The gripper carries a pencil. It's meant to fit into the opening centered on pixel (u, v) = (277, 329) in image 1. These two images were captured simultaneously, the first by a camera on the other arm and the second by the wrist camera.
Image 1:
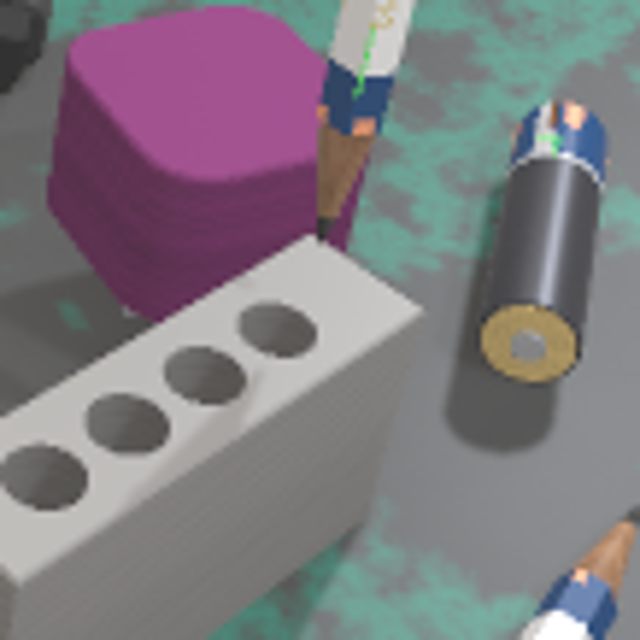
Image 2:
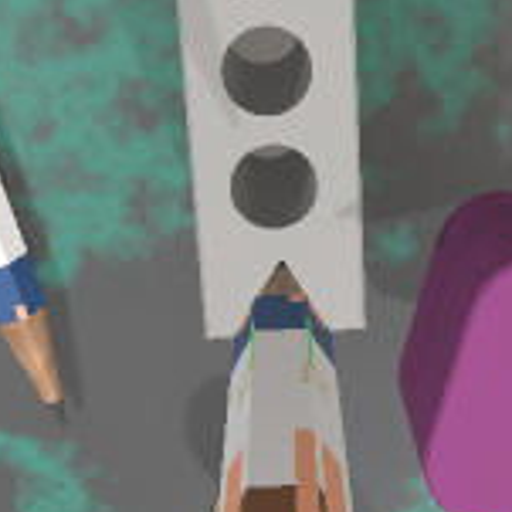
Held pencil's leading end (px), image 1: [320, 242]
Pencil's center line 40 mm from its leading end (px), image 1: [374, 19]
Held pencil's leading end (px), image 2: [281, 265]
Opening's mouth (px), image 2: [273, 187]
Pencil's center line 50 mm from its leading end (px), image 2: [284, 446]
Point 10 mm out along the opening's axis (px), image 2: [275, 209]
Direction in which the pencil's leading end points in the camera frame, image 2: [0.00, -0.30, 0.95]
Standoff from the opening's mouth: 0.0132 m
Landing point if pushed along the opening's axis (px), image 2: [278, 231]
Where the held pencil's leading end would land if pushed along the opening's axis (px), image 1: [303, 310]
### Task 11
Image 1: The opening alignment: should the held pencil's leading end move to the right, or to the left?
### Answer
Left
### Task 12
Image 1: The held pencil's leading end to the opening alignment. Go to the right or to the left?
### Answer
Left
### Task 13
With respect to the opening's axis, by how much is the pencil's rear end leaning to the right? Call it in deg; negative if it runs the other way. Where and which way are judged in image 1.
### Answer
0
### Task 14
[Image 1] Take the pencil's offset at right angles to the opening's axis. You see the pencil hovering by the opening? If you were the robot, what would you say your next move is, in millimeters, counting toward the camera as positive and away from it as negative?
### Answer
+5.6 mm
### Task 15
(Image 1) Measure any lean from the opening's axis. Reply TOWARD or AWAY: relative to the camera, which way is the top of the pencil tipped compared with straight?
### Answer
TOWARD
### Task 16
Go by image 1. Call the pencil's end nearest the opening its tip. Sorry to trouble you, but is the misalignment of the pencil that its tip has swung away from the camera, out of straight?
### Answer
Yes
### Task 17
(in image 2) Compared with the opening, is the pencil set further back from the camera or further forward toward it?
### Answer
Further back
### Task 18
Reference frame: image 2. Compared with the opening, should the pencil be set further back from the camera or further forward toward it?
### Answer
Further forward
